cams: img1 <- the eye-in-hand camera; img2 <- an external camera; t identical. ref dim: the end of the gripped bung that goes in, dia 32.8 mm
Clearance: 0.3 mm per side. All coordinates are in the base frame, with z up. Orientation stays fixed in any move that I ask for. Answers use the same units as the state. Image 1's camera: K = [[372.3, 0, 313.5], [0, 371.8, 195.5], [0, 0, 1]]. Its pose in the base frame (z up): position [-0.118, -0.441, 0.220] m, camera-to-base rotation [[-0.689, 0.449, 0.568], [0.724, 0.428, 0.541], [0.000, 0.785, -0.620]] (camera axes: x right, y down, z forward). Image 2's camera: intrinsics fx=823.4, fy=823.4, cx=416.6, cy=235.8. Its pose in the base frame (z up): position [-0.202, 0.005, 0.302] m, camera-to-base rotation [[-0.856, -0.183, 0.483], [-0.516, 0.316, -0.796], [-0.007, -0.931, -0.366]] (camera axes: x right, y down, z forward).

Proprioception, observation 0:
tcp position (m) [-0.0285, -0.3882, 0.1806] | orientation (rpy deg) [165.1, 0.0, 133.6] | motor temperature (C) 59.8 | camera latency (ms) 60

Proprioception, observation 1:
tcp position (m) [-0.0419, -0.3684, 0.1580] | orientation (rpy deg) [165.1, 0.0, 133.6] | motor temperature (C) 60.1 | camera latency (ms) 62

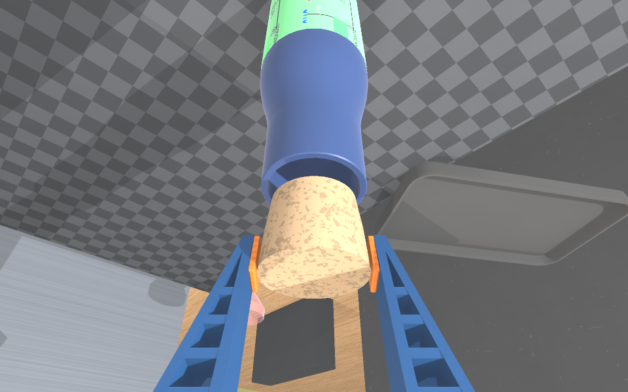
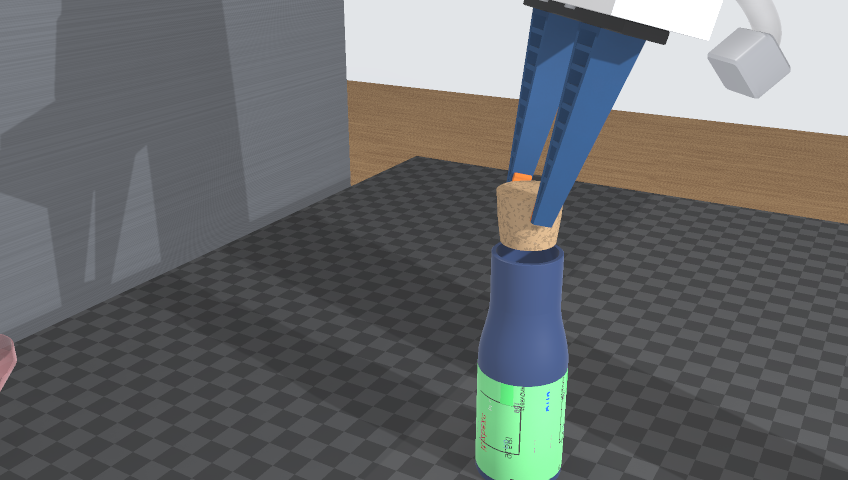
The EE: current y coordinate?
-0.3684

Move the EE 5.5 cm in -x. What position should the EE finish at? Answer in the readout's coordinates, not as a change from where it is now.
[-0.0969, -0.3684, 0.1580]
